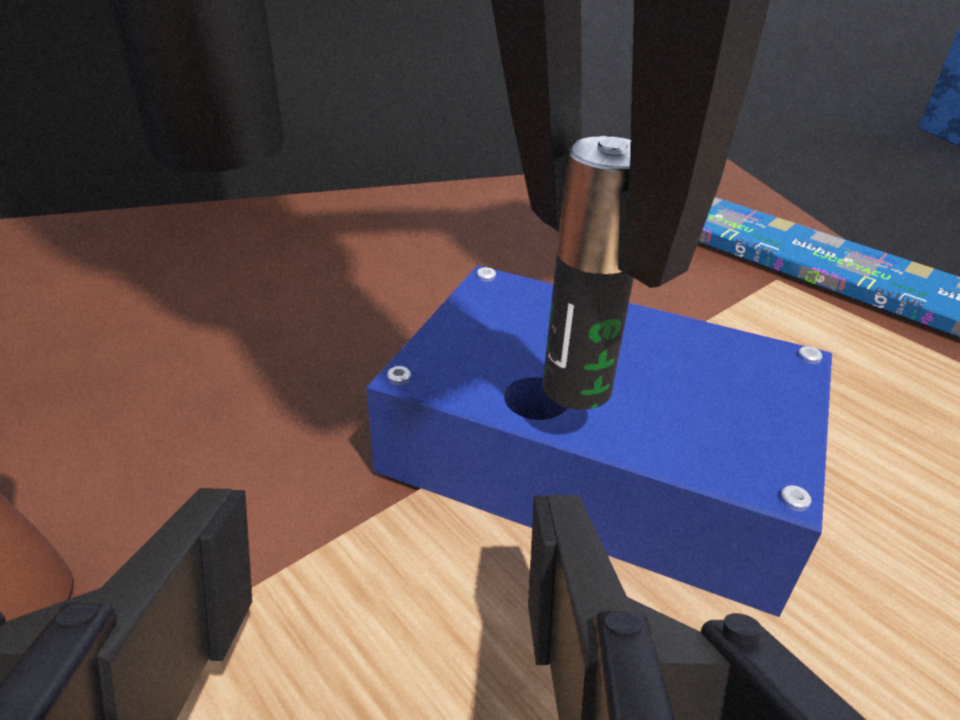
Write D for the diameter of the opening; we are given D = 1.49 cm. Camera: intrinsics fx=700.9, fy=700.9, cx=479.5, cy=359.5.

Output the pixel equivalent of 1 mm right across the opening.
4.4
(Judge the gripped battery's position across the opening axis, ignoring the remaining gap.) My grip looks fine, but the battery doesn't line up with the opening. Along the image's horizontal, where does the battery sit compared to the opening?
To the right of it.
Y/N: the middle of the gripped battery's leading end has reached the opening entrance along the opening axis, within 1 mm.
No
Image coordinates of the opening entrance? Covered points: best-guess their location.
(536, 397)
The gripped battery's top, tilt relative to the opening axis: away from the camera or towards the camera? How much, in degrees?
0 degrees
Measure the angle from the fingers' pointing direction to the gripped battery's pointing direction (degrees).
9 degrees
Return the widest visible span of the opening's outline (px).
66 px
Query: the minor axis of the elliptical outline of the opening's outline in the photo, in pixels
42 px
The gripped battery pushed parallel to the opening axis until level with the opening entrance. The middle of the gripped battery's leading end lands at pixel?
(570, 429)
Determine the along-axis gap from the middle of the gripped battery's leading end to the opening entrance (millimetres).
11.4 mm
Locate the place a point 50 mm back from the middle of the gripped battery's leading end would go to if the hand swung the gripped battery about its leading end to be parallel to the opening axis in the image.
(612, 150)
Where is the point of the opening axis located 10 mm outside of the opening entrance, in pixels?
(540, 362)
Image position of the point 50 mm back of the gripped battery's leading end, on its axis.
(612, 150)
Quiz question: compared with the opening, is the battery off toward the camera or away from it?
Toward it
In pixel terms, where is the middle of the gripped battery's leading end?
(577, 388)
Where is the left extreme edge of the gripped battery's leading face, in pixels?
(542, 383)
